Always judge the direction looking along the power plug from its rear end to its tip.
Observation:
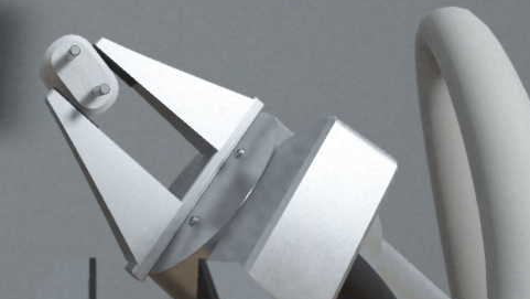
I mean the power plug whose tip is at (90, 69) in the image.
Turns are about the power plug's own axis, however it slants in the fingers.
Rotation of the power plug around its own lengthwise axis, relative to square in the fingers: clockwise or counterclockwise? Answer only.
counterclockwise

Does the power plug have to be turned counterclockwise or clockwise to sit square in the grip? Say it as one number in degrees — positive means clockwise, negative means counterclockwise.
+9
